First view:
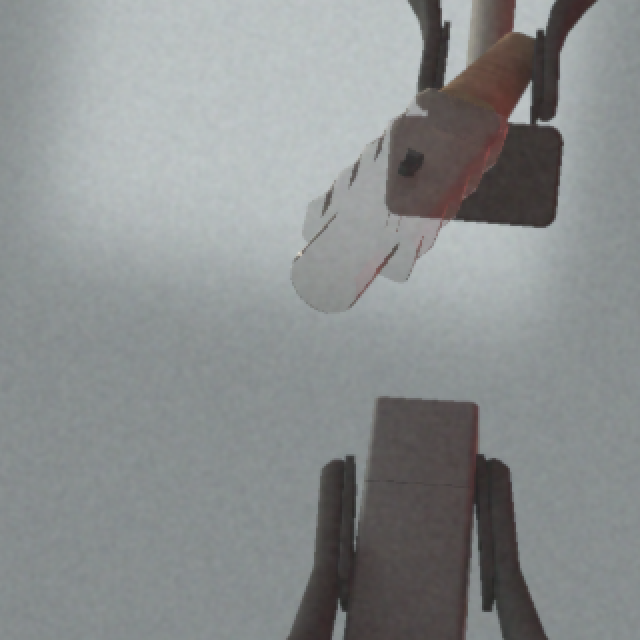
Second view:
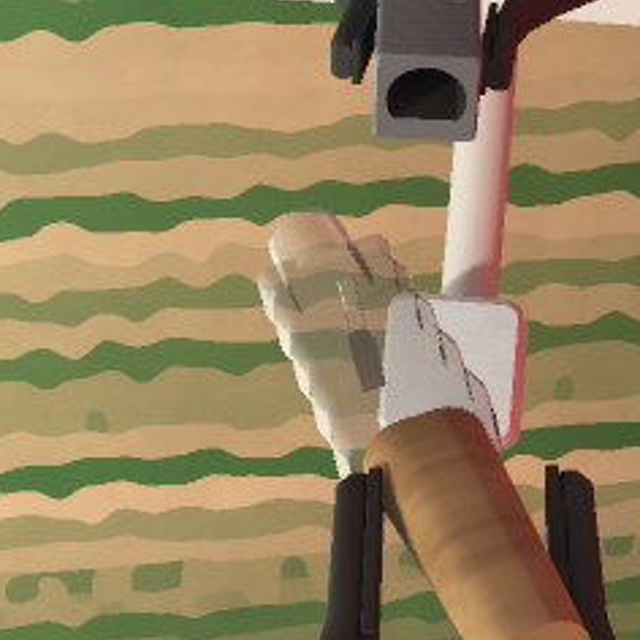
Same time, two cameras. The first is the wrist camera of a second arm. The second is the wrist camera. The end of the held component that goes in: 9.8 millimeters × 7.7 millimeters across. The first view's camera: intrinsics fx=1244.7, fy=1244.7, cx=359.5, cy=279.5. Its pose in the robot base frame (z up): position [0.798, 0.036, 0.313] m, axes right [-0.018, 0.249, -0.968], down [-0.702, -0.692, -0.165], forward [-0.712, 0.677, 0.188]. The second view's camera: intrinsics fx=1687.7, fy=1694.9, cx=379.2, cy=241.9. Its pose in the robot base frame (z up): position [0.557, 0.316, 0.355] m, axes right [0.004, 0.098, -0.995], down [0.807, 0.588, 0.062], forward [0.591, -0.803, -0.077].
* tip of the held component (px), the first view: [323, 282]
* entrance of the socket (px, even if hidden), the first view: [427, 424]
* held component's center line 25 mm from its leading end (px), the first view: [395, 198]
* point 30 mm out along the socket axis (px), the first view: [445, 249]
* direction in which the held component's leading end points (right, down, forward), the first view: [-0.40, 0.48, -0.78]
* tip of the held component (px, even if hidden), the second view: [307, 241]
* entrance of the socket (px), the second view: [426, 100]
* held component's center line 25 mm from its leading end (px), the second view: [354, 325]
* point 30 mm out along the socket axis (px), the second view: [423, 265]
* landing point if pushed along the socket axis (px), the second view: [313, 180]
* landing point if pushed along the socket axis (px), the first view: [310, 358]
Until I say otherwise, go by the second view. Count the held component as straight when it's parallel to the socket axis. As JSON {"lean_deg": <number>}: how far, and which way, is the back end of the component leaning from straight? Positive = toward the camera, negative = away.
{"lean_deg": 21}
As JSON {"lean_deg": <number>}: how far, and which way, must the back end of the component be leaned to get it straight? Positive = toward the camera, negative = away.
{"lean_deg": -21}
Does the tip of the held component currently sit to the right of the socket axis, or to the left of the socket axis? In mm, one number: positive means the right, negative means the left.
-13.9
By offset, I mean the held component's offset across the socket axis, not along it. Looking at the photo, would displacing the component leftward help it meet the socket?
No
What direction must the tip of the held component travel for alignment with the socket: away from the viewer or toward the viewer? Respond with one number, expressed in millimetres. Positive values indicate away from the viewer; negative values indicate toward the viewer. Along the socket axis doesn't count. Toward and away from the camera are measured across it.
-14.2
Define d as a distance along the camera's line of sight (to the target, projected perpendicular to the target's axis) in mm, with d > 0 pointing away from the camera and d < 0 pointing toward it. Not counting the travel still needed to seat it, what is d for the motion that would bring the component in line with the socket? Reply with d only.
-14.2
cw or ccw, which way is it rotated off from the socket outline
ccw
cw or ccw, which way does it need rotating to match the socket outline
cw
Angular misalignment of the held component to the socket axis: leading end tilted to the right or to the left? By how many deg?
15 degrees left
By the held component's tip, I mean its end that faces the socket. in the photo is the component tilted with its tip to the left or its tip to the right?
left
